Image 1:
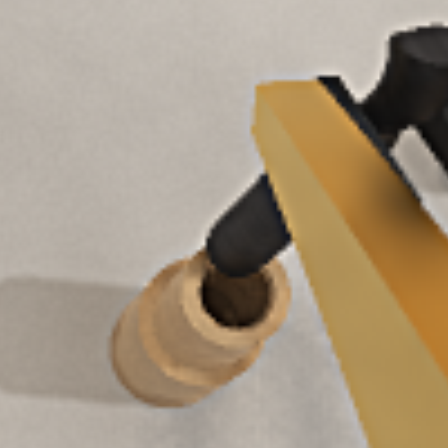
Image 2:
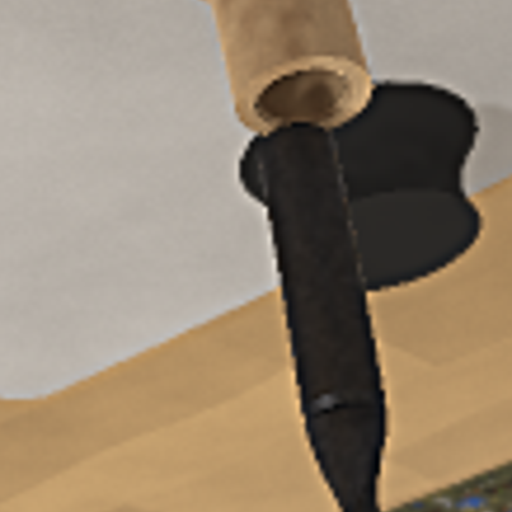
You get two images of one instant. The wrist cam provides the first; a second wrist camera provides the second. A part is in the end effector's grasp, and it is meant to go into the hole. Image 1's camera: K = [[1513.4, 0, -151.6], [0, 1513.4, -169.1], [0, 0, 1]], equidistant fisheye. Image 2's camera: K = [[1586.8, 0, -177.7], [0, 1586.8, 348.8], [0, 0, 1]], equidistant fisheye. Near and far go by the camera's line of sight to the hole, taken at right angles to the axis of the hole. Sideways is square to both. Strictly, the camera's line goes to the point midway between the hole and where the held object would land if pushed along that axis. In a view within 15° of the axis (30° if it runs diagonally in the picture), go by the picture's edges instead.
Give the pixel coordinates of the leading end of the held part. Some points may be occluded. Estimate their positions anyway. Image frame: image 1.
[235, 248]
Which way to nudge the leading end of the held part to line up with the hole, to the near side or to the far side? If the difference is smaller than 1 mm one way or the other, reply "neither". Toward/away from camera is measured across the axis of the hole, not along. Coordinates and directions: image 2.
near side
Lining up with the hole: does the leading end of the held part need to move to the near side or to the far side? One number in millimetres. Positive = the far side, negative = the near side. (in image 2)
-5.0
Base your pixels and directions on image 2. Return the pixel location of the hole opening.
[304, 98]
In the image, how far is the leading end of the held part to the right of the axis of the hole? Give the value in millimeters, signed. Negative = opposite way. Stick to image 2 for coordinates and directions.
-2.0
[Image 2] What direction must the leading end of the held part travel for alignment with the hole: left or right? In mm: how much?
2.0 mm right
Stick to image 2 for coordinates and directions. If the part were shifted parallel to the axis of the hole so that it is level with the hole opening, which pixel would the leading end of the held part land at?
[291, 128]
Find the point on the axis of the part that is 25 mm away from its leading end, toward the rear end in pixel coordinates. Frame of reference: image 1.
[296, 191]
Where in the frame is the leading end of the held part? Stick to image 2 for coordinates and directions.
[293, 139]
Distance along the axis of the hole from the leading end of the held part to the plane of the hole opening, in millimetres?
1.4 mm
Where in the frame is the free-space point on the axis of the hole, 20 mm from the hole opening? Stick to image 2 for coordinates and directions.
[345, 274]
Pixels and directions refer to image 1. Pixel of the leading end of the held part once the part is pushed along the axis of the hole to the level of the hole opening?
[233, 250]
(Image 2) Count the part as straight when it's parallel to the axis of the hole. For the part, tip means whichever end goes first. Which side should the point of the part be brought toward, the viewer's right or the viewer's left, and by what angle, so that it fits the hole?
The viewer's left, 2°
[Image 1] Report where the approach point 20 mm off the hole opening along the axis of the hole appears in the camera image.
[279, 254]
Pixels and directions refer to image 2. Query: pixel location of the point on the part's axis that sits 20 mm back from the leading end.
[327, 314]
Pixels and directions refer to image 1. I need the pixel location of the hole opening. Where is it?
[236, 292]
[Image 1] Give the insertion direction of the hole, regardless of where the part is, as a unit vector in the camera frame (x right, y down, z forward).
[-0.01, 0.49, 0.87]
